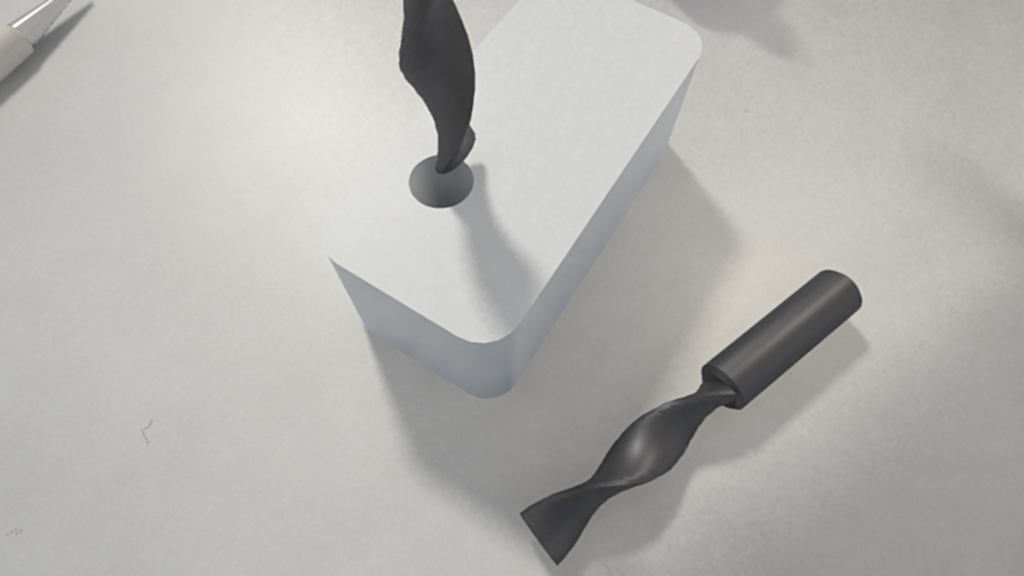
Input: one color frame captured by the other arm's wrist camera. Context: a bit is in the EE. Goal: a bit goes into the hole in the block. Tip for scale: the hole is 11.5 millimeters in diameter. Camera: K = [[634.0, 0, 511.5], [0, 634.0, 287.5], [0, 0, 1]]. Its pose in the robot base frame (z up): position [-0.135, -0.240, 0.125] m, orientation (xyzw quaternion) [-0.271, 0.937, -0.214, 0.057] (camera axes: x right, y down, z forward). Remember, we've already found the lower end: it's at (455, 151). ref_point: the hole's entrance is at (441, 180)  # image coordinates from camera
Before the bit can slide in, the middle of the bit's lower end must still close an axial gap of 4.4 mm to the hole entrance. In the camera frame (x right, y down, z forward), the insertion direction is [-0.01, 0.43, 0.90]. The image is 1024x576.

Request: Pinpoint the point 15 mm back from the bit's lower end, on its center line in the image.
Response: (441, 87)
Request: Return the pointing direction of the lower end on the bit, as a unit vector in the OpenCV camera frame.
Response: [0.06, 0.45, 0.89]
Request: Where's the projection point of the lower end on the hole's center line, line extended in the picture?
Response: (439, 165)
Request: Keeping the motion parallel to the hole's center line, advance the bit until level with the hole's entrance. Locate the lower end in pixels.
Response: (457, 166)
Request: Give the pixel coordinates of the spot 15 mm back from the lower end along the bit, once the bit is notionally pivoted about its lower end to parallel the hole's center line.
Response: (448, 89)
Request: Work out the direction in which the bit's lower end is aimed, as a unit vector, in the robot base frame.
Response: [-0.07, -0.01, -1.00]
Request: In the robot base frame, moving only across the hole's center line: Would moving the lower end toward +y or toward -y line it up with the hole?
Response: +y
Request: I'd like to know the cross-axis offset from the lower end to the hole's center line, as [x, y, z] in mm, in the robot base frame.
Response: [0.7, 4.0, 0.0]
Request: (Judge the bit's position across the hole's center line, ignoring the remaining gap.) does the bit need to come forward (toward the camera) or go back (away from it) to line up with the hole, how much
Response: forward, 2.6 mm
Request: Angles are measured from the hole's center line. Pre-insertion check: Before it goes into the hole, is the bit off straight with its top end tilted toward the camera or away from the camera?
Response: Its top end is tilted 2.1° away from the camera.
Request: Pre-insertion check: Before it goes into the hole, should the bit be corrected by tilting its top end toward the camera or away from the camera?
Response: Its top end should be tilted 2.1° toward the camera.
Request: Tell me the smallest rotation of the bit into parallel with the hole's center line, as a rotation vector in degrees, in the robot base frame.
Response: [1, -4, 0]
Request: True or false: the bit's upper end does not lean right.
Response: true
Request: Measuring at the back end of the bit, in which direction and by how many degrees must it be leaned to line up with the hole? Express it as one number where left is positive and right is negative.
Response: -3.7°
